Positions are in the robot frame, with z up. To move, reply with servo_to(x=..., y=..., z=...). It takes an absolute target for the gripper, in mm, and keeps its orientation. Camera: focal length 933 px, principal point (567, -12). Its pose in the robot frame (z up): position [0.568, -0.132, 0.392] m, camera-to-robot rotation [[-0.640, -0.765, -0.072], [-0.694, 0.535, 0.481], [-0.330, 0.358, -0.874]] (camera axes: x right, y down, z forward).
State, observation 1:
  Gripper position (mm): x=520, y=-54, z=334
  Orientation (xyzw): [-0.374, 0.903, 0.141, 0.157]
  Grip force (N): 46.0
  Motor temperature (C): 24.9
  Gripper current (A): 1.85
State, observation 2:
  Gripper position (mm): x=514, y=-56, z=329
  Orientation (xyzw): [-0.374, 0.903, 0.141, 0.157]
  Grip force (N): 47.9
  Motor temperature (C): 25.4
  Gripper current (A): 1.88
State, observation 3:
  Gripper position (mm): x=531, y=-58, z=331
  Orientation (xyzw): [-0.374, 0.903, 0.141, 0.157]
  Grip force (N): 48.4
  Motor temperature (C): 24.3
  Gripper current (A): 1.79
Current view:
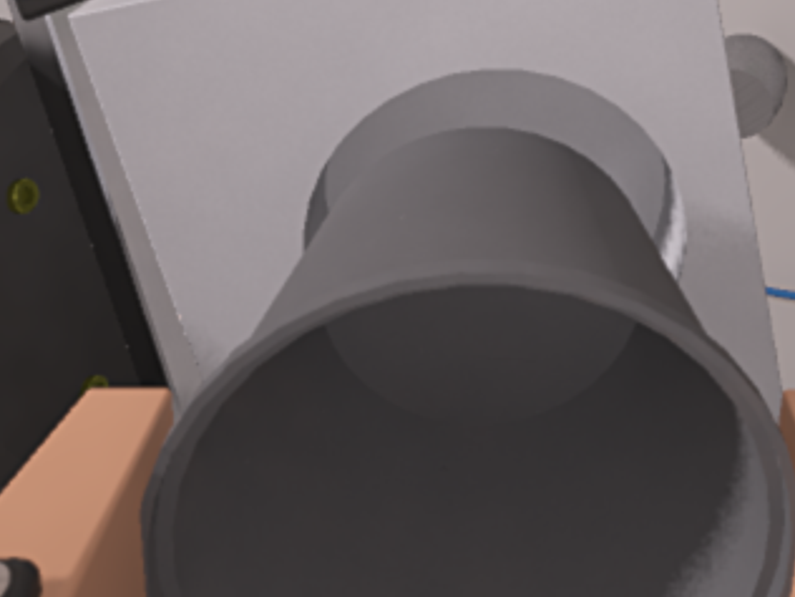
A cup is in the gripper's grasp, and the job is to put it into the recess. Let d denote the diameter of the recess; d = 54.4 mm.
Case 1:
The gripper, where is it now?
x=531, y=-58, z=331
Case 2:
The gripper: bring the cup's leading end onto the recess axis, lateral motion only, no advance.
servo_to(x=531, y=-60, z=330)
